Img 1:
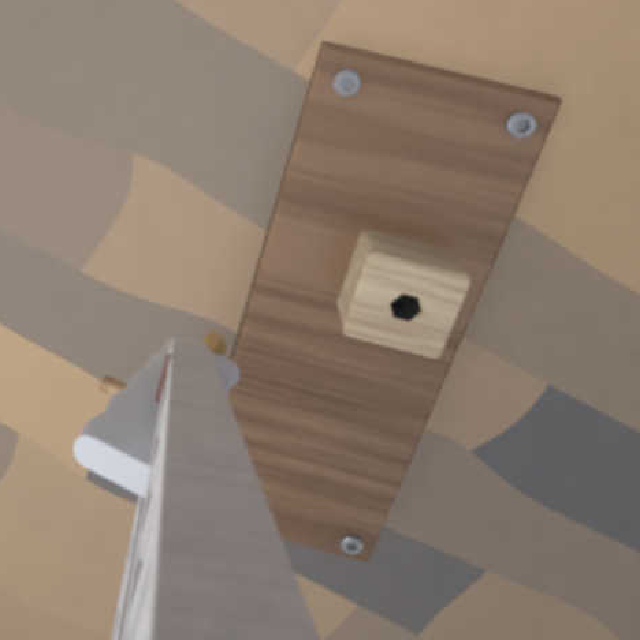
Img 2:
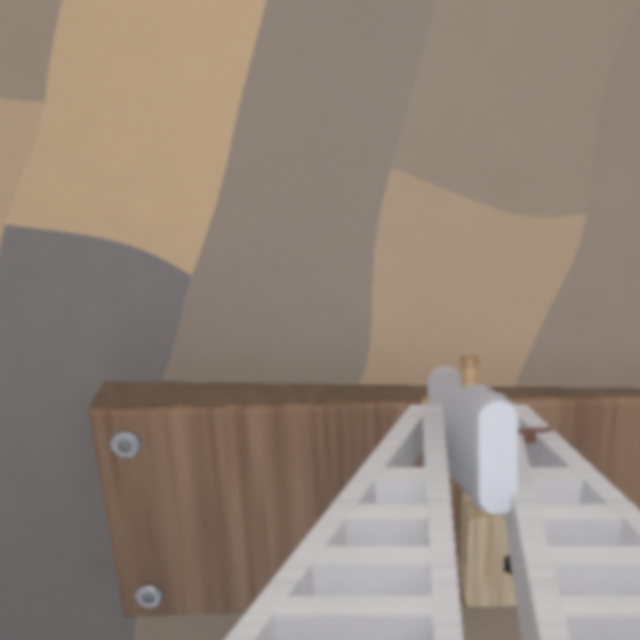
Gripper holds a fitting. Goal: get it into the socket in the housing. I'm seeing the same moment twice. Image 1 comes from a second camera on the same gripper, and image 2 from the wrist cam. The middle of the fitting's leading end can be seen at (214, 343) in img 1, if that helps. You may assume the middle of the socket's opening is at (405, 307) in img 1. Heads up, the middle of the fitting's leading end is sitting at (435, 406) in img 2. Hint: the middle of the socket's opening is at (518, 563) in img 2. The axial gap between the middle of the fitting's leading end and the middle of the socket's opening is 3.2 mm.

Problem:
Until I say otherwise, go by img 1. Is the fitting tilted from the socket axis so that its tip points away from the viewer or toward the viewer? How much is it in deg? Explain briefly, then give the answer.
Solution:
Tip at (214, 343)
30 mm back along its center line: (139, 441)
If it were straight, that would be at (191, 482)
The difference has a component of 36.0 px toward the viewer
At about 6.51 px/mm, that's 36.0 / 6.51 = 5.5 mm
Its rear end leans asin(5.5 / 30) = 11° that way, so its tip points away from the viewer
So: 11 deg away

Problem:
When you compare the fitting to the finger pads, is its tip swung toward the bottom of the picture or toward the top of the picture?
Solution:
down

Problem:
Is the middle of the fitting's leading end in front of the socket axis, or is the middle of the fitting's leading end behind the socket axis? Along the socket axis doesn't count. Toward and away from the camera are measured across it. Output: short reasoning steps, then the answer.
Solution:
Img 1: tip at (214, 343), socket at (405, 307)
Img 2: tip at (435, 406), socket at (518, 563)
Let g be the gap along the axis, d the offset away from img 1's camera, and s the offset to the right in img 1
s ≈ -33.0 mm
In img 1 it looks -3.7 mm out along the axis: 0.54 g + 0.81 d + 0.24 s = -3.7
In img 2 it looks -4.9 mm across the axis (right is positive): -1.0 d + 0.06 s = -4.9
Solving: g = 3.4 mm, d = 2.9 mm
So: behind

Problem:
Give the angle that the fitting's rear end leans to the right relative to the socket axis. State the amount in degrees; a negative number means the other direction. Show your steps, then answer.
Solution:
Tip at (214, 343)
30 mm back along its center line: (139, 441)
If it were straight, that would be at (191, 482)
The difference has a component of 47.7 px to the left
At about 7.71 px/mm, that's 47.7 / 7.71 = 6.2 mm
Its rear end leans asin(6.2 / 30) = 12° that way, so its tip points to the right
So: -12

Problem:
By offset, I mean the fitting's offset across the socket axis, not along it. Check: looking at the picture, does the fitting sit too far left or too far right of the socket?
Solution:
Too far left

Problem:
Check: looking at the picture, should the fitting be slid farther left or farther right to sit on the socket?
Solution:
Farther right
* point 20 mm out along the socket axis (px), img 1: (436, 383)
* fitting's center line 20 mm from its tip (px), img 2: (466, 431)
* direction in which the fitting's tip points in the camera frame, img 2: [-0.15, -0.20, 0.97]
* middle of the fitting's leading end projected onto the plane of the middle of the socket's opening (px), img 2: (434, 398)
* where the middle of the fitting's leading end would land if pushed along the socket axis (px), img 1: (216, 333)

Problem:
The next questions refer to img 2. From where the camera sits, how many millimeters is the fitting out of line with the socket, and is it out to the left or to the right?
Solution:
6.1 mm, to the left

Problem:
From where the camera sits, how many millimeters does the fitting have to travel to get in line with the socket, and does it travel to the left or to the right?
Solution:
6.1 mm, to the right
